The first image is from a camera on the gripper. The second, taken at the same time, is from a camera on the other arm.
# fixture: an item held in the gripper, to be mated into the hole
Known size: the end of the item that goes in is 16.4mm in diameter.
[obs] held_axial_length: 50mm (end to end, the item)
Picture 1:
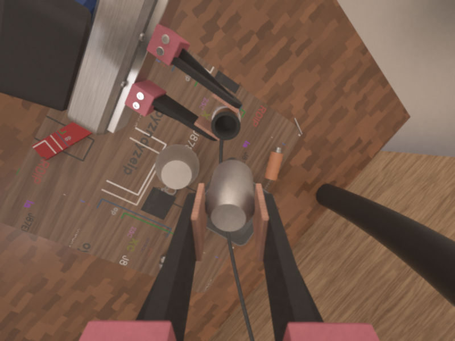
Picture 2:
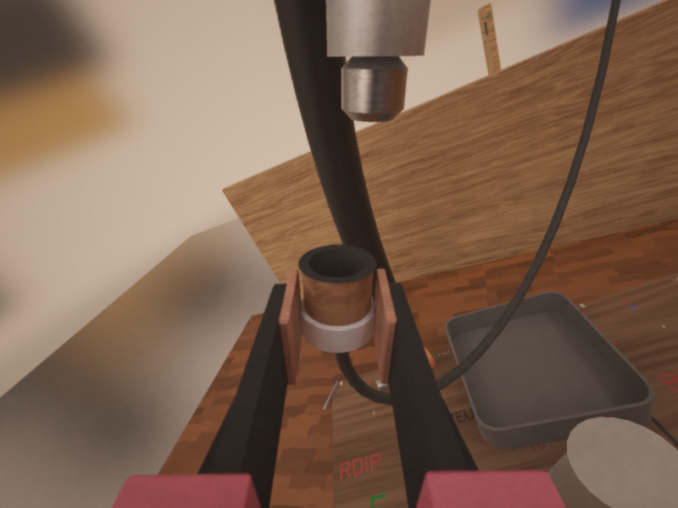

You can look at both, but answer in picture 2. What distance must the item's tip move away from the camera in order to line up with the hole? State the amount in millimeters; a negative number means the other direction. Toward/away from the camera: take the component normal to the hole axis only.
-13.9
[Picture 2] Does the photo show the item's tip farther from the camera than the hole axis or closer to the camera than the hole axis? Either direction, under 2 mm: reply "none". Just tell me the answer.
Farther
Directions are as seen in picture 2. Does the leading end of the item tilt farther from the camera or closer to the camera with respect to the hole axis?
Farther
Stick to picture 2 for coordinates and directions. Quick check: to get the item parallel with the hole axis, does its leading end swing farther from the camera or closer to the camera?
Closer
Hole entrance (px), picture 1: [225, 126]
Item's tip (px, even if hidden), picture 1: [233, 167]
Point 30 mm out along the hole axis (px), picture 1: [224, 141]
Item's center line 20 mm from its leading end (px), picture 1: [232, 183]
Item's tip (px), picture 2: [372, 118]
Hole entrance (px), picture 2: [337, 262]
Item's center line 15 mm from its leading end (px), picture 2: [375, 51]
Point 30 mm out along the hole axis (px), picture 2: [336, 153]
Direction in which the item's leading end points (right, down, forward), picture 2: [0.00, 0.84, 0.55]
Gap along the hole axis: 36.7 mm
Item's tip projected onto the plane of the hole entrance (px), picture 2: [366, 241]
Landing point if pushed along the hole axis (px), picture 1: [233, 145]
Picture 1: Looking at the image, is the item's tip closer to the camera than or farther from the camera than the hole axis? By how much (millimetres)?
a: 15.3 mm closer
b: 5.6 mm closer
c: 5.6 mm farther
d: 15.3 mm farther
d
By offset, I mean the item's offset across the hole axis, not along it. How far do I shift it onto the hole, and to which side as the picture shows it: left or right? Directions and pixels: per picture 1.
5.8 mm to the left
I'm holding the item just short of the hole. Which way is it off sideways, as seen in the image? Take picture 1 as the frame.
Right.
